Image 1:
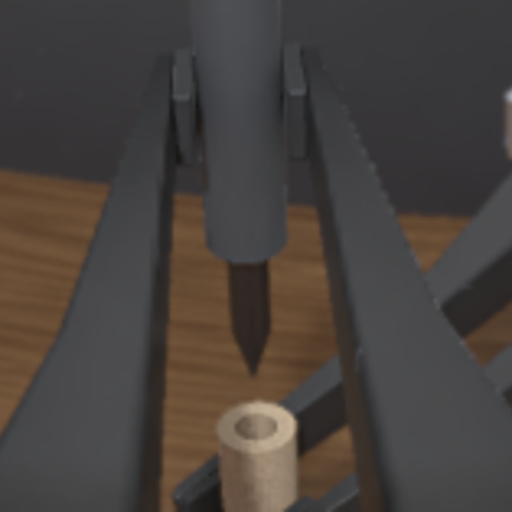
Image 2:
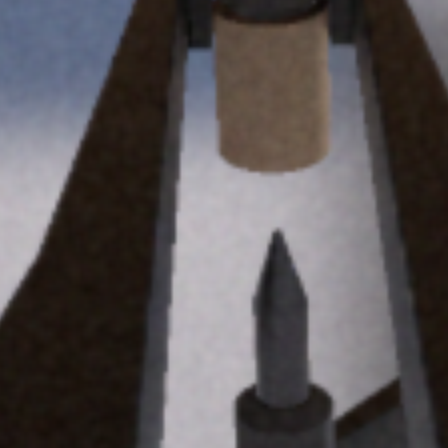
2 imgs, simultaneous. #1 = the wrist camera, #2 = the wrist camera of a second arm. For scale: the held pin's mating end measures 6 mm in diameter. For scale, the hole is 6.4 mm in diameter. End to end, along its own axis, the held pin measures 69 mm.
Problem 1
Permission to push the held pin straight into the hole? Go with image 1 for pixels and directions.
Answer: Yes. It's lined up and straight, so push it straight in.
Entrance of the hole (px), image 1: (256, 426)
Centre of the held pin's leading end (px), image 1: (253, 375)
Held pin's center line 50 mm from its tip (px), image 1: (238, 70)
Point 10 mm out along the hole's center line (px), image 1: (253, 377)
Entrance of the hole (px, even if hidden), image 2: (274, 147)
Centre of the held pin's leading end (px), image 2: (277, 230)
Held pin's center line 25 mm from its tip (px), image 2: (283, 411)
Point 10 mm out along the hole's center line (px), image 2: (277, 228)
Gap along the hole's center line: 10 mm
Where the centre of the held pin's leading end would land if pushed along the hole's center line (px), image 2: (274, 147)
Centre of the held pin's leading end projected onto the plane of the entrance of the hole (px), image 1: (256, 426)
